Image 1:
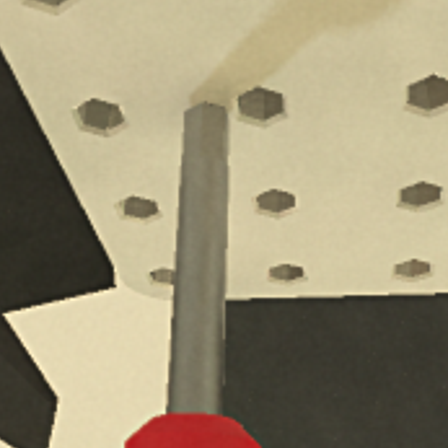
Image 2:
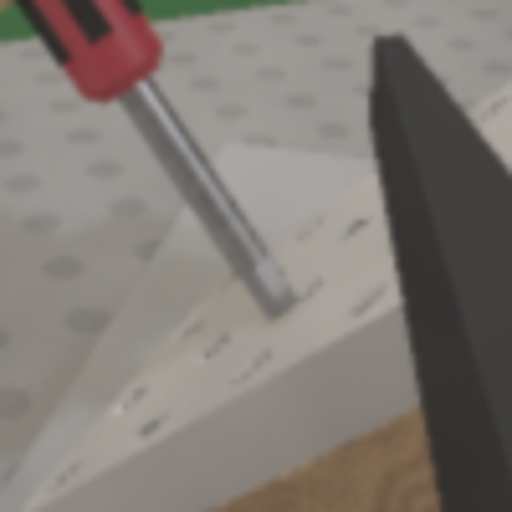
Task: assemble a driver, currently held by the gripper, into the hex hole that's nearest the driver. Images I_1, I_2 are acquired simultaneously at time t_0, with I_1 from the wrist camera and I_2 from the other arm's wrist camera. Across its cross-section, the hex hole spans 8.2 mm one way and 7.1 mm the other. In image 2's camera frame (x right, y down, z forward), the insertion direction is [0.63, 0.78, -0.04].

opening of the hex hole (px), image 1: (260, 108)
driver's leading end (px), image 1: (207, 113)
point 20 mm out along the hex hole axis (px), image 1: (257, 214)
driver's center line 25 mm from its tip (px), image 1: (200, 259)
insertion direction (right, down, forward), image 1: [0.05, -0.85, 0.52]
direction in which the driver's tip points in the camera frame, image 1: [0.03, -0.91, 0.42]
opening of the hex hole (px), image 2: (308, 290)
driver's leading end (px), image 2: (284, 310)
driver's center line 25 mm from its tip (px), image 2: (206, 194)
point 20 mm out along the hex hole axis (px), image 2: (239, 205)
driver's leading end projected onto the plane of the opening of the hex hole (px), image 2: (288, 315)
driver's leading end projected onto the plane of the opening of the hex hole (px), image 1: (207, 107)
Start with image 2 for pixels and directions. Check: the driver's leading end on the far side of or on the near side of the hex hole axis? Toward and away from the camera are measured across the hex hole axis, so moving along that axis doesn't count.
near side
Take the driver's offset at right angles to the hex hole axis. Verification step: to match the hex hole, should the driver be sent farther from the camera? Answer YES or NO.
YES
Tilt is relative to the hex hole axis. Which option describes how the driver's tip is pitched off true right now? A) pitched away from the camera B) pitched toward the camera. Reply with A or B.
A
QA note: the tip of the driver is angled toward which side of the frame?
Left
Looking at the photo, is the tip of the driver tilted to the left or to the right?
To the left.
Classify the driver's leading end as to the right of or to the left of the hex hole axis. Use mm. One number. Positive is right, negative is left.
-5.7
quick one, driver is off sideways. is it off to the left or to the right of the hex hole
to the left
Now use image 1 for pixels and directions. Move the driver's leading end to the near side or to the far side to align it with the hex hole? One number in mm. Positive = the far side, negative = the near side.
-0.5
